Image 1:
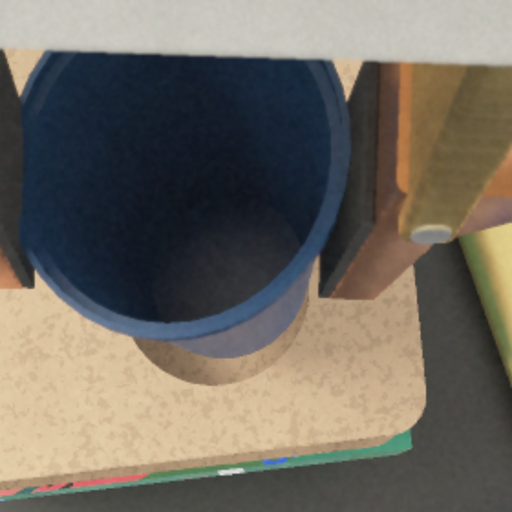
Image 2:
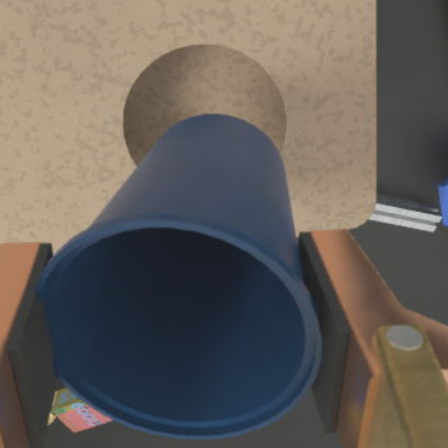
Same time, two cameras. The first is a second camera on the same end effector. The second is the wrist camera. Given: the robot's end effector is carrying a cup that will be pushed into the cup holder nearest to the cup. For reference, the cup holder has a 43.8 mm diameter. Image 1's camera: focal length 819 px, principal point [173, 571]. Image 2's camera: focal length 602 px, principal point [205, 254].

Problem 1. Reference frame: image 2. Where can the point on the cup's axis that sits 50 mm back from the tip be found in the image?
[180, 316]
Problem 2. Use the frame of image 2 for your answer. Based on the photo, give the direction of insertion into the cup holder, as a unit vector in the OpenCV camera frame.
[-0.01, -0.54, 0.84]
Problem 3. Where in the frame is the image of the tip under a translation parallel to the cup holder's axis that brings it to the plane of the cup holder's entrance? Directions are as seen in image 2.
[214, 142]
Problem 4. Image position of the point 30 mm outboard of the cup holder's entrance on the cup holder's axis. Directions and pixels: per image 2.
[204, 176]
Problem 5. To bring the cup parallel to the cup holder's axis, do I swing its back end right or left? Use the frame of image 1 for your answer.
right
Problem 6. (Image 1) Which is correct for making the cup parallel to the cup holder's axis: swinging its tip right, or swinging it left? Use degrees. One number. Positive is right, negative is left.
-8
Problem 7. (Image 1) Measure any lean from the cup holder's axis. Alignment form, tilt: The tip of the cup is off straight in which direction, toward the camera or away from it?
The tip is off straight by 2° away from the camera.
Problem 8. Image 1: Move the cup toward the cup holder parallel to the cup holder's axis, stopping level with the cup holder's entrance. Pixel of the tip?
[225, 308]
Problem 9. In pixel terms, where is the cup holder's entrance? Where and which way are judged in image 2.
[204, 128]
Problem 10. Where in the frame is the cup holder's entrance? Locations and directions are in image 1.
[214, 290]
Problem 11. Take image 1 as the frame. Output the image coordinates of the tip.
[226, 276]
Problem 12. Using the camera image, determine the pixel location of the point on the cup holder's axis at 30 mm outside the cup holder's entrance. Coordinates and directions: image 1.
[213, 243]
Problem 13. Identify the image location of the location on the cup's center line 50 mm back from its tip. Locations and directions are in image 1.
[180, 179]
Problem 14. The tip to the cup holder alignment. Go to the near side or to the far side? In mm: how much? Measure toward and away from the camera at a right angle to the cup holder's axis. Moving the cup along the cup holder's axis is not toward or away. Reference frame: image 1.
far side, 4.1 mm
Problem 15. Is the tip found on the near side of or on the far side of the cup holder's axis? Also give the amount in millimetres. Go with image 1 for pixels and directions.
near side, 4.1 mm
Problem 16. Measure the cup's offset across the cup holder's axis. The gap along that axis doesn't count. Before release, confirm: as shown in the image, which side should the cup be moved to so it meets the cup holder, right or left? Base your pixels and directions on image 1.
Left
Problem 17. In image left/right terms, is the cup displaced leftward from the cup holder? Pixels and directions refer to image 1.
No
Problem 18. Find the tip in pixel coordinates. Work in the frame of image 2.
[216, 179]
